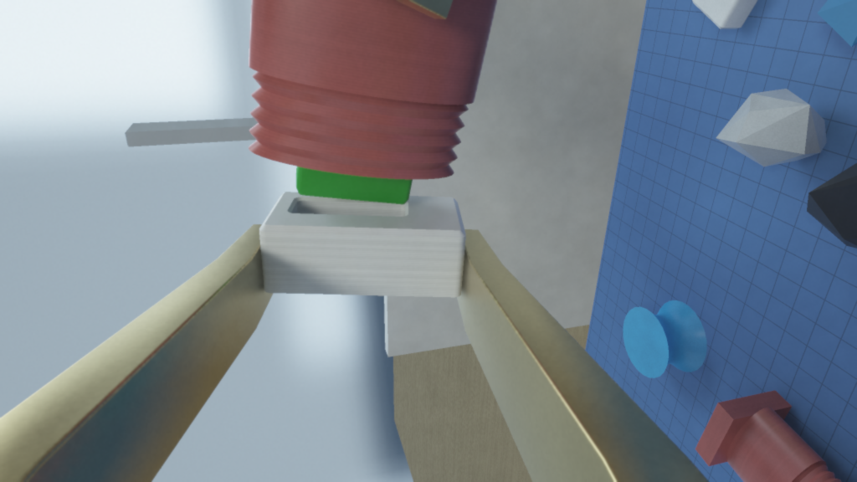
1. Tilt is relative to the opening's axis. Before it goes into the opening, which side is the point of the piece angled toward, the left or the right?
It's angled toward the left.

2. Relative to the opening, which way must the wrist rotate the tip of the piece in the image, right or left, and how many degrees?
Right, 8.0 degrees

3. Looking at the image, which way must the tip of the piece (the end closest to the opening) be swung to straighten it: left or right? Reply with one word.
right

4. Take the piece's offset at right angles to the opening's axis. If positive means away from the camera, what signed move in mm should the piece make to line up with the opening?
-1.4 mm

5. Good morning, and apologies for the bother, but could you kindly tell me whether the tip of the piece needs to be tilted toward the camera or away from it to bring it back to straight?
Toward

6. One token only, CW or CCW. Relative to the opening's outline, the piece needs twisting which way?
CW

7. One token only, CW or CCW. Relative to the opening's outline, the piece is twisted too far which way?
CCW

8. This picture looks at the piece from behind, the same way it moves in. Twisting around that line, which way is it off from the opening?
Counterclockwise.
